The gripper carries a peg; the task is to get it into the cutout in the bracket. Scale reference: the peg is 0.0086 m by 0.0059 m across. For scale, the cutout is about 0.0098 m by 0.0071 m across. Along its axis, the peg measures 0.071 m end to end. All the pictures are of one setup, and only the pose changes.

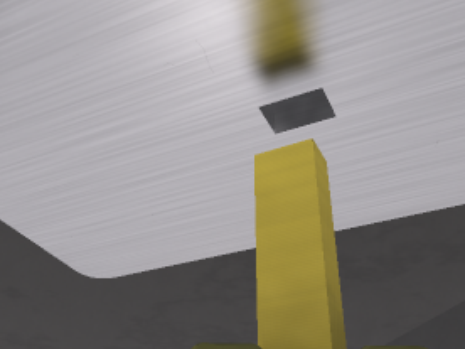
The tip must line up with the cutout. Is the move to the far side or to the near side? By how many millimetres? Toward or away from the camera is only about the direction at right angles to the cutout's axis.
1 mm to the far side
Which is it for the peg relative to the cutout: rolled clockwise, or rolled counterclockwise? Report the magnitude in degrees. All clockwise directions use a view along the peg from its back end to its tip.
1° counterclockwise
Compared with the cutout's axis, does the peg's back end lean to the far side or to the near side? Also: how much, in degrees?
1° to the near side
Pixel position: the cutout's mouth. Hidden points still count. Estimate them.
[297, 112]
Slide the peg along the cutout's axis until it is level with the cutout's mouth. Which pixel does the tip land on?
[286, 109]
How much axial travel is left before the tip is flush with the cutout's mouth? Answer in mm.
9 mm

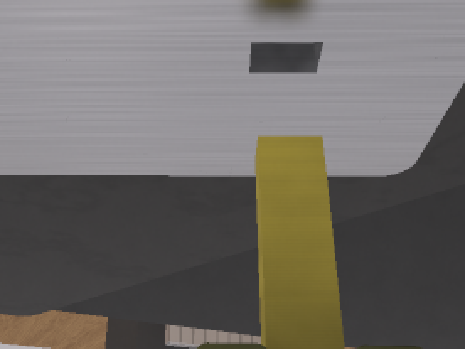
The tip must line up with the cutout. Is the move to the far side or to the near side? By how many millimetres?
3 mm to the near side
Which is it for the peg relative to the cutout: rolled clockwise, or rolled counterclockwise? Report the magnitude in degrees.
1° clockwise
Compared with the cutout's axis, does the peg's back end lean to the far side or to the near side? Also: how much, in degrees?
4° to the near side
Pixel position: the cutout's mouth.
[285, 58]
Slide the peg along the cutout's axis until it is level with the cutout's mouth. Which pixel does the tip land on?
[284, 72]
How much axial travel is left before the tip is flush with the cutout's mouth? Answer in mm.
13 mm

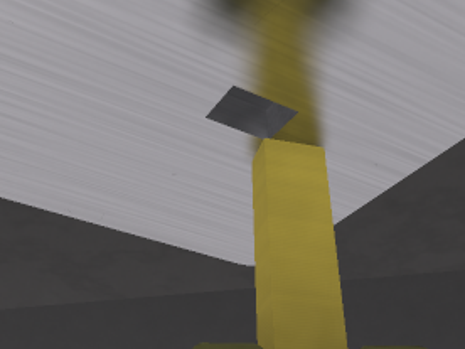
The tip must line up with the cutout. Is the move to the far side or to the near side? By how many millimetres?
9 mm to the near side
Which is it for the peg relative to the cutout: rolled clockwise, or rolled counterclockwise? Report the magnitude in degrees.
16° counterclockwise
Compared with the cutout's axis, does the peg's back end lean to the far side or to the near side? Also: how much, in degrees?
0°
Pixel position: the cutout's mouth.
[251, 114]
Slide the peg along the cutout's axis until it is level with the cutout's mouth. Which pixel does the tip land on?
[287, 154]
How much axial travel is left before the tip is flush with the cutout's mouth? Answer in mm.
0 mm

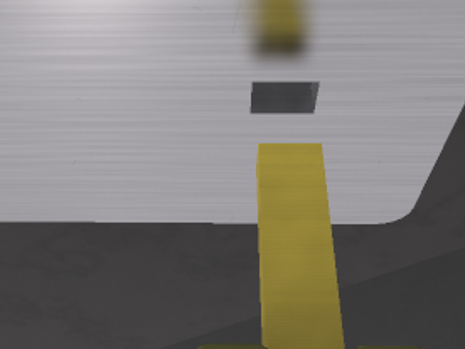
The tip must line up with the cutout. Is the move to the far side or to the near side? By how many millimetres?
0 mm
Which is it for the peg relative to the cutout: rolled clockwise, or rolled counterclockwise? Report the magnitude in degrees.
0°
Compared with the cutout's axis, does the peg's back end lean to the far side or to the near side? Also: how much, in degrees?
0°
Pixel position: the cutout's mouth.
[283, 98]
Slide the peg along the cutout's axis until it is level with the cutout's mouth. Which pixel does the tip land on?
[283, 98]
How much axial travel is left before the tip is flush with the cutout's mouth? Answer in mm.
11 mm

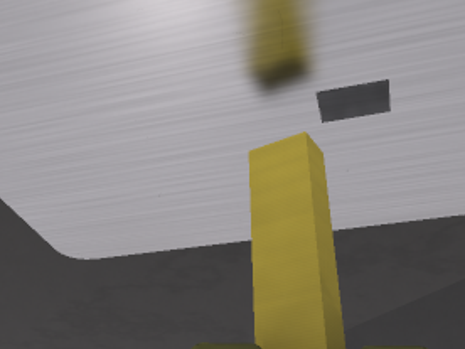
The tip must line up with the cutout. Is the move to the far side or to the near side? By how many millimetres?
0 mm
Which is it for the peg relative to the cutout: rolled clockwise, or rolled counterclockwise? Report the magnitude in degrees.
16° counterclockwise
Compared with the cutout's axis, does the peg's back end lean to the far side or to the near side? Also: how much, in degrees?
1° to the far side
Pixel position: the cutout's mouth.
[353, 102]
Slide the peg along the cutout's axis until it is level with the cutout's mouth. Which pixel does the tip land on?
[283, 112]
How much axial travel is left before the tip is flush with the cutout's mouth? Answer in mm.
7 mm

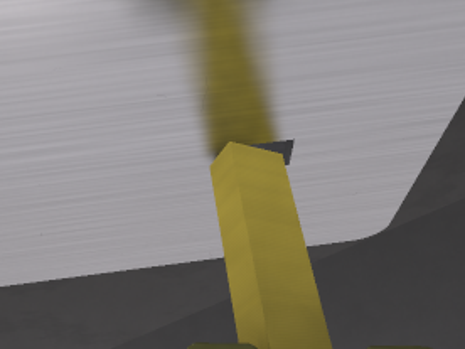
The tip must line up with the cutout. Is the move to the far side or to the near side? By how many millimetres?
1 mm to the far side
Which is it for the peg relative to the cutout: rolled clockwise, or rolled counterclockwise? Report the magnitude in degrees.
30° clockwise
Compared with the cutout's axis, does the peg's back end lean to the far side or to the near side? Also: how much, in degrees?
7° to the near side
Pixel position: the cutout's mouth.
[257, 156]
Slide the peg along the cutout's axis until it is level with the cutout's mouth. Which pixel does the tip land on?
[244, 155]
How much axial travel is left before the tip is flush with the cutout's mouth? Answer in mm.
1 mm
